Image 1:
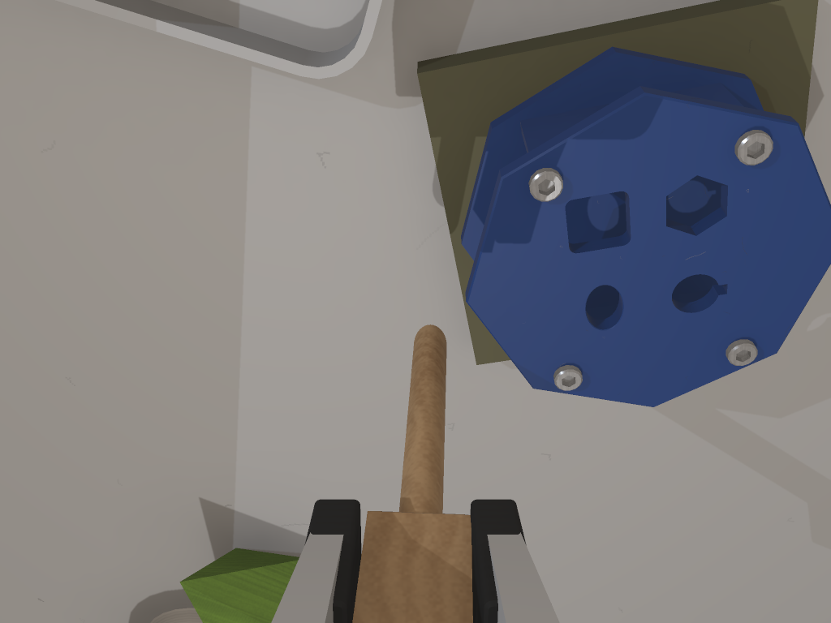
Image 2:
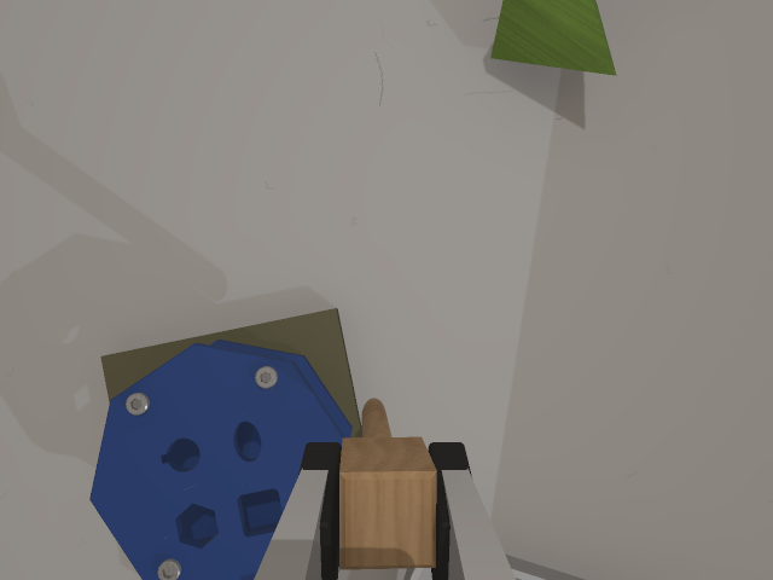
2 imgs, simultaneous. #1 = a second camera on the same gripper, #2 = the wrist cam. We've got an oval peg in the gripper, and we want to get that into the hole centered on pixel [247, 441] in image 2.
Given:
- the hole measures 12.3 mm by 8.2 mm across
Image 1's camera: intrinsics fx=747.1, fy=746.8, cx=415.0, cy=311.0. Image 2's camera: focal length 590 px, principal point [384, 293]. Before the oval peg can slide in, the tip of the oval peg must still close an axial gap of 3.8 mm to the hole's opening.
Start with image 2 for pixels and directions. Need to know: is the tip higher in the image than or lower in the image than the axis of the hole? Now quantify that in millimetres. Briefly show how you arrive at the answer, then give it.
Tip at [373, 417], hole at [247, 441]
Gap along the axis ≈ 3.8 mm
Pushed straight in, it lands at [373, 415]
Its miss has a component of 26.4 px up in the image
Scale that way ≈ 3.29 px/mm
Offset = 26.4 / 3.29 = 8.0 mm
=> Higher, 8.0 mm
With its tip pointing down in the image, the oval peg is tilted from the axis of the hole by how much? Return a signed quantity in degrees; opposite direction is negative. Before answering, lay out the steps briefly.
Tip at [373, 417]
50 mm back along its center line: [380, 467]
If it were straight, that would be at [372, 457]
The difference has a component of 10.0 px down in the image
At about 4.68 px/mm, that's 10.0 / 4.68 = 2.1 mm
Its tail end leans asin(2.1 / 50) = 2° that way, so its tip points up in the image
=> -2
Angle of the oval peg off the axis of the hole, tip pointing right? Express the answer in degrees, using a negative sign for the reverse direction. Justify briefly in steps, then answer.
Tip at [373, 417]
50 mm back along its center line: [380, 467]
If it were straight, that would be at [372, 457]
The difference has a component of 8.9 px right
At about 4.64 px/mm, that's 8.9 / 4.64 = 1.9 mm
Its tail end leans asin(1.9 / 50) = 2° that way, so its tip points left
=> -2
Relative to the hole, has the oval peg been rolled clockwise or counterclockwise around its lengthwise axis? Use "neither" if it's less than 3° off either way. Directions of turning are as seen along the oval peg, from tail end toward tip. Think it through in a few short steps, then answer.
Across its tip, its midline runs from [361, 417] to [386, 417]
Matched to the hole, that would run from [361, 419] to [385, 414]
So it's rolled about 12° clockwise
=> Clockwise
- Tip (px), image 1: [430, 345]
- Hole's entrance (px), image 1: [604, 308]
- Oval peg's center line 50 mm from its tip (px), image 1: [420, 517]
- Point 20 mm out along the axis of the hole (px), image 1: [624, 365]
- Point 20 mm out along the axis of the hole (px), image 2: [230, 457]
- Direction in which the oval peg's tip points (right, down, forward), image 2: [-0.05, -0.01, 1.00]
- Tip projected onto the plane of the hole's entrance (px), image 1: [430, 335]
